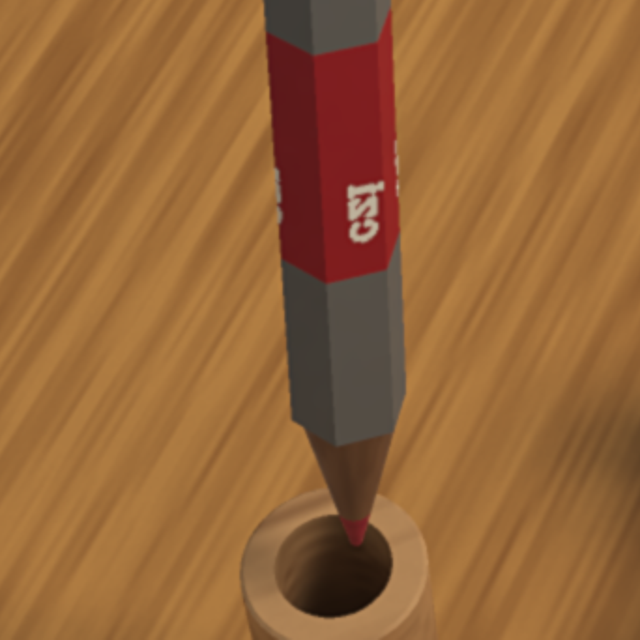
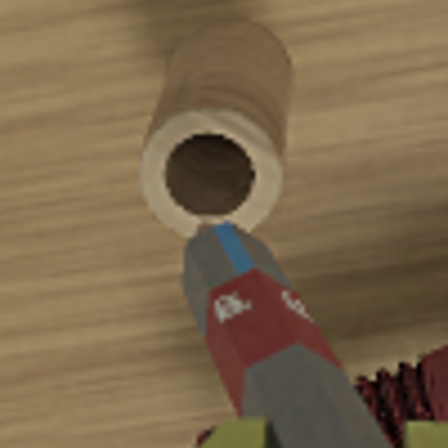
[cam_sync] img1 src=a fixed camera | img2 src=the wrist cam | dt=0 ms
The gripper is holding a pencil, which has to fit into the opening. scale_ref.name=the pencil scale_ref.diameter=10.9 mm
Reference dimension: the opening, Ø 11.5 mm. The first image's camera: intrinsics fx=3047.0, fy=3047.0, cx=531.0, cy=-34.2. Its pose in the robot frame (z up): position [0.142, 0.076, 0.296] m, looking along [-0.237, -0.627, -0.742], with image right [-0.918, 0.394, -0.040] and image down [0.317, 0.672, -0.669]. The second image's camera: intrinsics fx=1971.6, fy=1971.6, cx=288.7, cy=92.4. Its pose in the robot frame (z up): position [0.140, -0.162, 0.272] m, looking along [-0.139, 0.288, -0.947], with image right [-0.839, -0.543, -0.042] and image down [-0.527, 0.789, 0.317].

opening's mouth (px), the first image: x=333, y=565
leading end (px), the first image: x=356, y=541
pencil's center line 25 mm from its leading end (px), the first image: x=345, y=337
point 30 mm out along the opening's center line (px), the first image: x=303, y=389
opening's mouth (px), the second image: x=209, y=175
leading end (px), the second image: x=203, y=226
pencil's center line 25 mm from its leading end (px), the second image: x=235, y=286
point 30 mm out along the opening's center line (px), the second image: x=187, y=271
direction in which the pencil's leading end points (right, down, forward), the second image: [-0.18, -0.20, 0.96]
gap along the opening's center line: 7.8 mm
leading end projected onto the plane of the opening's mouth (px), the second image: x=208, y=202
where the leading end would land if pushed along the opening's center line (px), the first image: x=363, y=584

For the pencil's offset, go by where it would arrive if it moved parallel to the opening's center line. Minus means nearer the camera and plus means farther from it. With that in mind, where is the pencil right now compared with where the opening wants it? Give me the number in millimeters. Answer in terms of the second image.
+3.6 mm

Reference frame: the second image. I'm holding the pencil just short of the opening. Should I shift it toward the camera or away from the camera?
I should shift it toward the camera.

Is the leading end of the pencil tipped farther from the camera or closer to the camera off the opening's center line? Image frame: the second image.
farther

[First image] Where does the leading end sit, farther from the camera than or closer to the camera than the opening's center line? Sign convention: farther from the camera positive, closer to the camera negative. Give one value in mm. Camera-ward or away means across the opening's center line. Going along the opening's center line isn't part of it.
-2.6

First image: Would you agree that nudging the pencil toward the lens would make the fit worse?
Yes

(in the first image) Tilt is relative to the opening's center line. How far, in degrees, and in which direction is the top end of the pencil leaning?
4.3° to the right

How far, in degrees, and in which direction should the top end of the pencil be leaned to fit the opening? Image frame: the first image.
4.3° to the left
